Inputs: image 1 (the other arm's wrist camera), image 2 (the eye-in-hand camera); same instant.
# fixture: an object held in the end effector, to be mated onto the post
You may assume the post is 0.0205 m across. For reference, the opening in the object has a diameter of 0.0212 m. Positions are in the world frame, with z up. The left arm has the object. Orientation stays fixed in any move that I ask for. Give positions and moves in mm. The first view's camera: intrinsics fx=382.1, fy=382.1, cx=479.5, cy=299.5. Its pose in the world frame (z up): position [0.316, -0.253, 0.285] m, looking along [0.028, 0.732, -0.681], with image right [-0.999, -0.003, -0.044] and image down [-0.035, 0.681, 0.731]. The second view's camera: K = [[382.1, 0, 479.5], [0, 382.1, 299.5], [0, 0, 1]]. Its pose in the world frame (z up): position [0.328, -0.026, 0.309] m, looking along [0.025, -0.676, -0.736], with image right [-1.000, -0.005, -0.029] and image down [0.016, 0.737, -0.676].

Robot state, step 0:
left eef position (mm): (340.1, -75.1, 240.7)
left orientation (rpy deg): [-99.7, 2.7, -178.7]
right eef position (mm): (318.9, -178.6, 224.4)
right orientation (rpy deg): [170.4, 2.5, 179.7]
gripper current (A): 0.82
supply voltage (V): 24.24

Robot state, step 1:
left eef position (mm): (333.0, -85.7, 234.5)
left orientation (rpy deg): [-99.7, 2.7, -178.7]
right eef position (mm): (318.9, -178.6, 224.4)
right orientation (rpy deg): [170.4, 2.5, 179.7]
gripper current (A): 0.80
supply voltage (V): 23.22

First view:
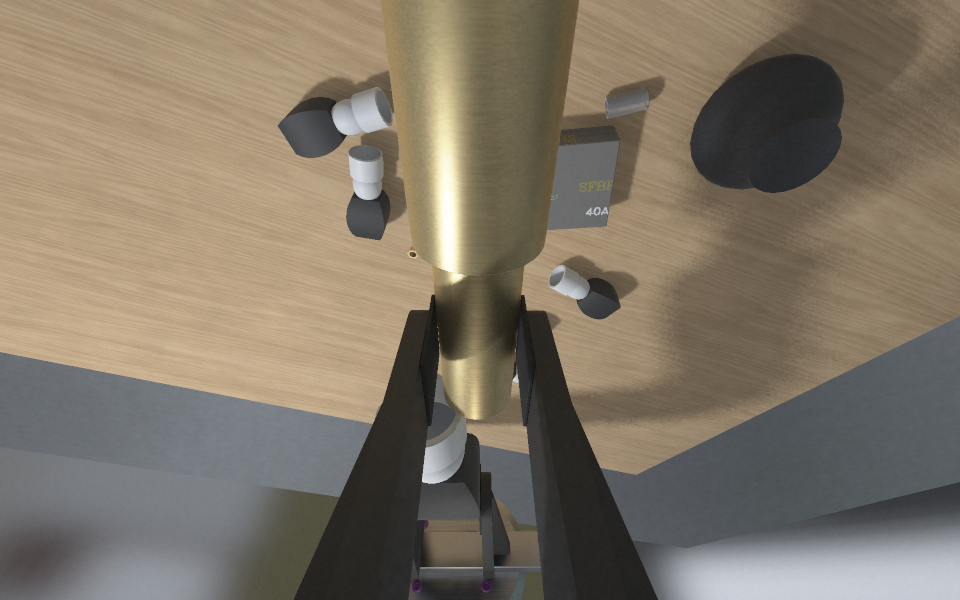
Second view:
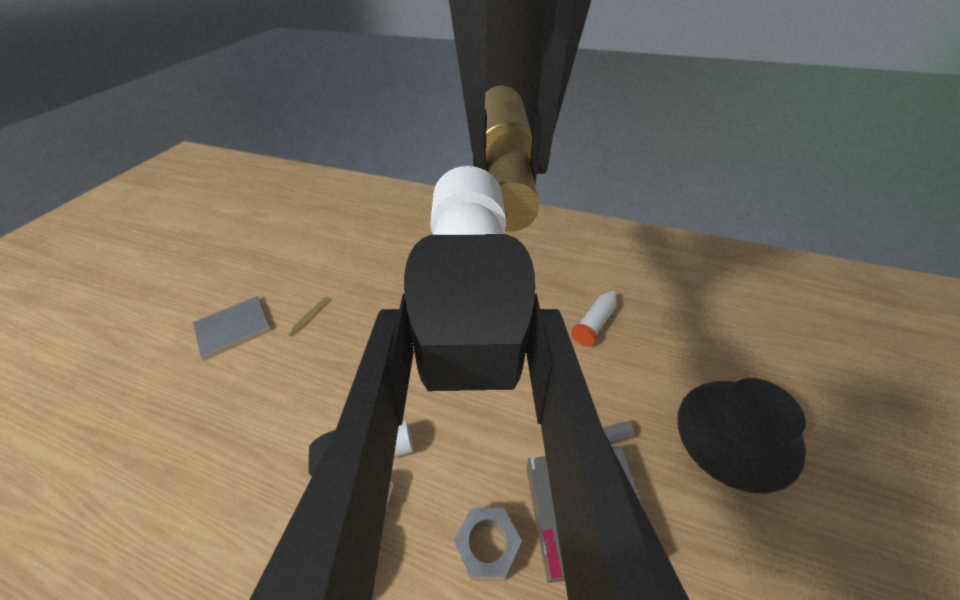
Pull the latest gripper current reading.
0.80 A
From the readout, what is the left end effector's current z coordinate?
234.5
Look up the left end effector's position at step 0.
(340.1, -75.1, 240.7)
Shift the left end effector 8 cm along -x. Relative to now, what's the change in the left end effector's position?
(-80.0, 0.0, 0.0)
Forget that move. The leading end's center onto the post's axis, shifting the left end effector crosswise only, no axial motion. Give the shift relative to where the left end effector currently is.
(-16.3, 0.6, -5.5)
